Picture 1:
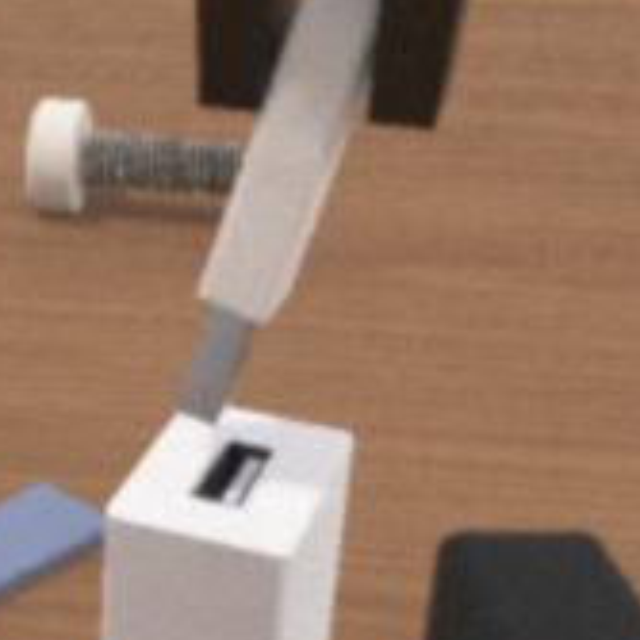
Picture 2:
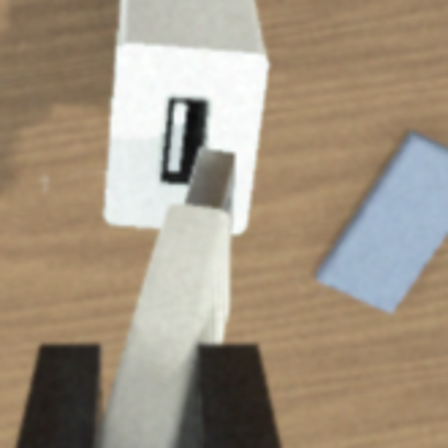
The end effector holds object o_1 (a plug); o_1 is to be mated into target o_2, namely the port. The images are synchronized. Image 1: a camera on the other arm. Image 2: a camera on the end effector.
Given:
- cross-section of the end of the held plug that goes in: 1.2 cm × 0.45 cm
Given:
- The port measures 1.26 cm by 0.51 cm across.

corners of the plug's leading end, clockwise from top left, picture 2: [199, 145], [236, 150], [235, 222], [200, 217]
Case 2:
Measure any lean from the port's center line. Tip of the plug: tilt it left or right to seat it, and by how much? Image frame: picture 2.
Left by 14°
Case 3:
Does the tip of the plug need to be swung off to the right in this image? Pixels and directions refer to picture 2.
No.
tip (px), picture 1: [204, 404]
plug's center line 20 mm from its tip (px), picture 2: [185, 311]
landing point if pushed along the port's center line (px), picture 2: [215, 160]
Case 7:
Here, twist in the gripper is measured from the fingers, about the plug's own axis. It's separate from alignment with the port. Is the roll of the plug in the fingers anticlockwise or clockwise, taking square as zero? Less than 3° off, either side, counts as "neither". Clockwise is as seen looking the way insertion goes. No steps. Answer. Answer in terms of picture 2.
neither
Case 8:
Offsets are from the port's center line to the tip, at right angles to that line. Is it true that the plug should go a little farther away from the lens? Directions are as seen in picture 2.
No
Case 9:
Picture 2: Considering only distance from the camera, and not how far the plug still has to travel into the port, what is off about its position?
It is too far from the camera
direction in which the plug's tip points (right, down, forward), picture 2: [0.22, -0.50, 0.83]
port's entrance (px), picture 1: [234, 472]
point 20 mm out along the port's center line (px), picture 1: [249, 292]
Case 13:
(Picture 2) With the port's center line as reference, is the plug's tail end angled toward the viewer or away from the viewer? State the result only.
away
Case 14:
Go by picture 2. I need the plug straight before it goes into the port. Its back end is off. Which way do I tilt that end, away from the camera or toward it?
Toward the camera.
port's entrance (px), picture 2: [184, 141]
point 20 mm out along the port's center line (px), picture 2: [188, 232]
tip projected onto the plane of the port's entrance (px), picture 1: [200, 453]
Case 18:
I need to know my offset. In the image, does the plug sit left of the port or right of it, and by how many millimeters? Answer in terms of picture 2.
Right of it, 4 mm
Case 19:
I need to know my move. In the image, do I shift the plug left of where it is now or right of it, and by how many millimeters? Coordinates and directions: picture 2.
Left of it, 4 mm
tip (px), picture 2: [217, 184]
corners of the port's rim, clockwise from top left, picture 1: [228, 439], [275, 449], [240, 507], [190, 496]
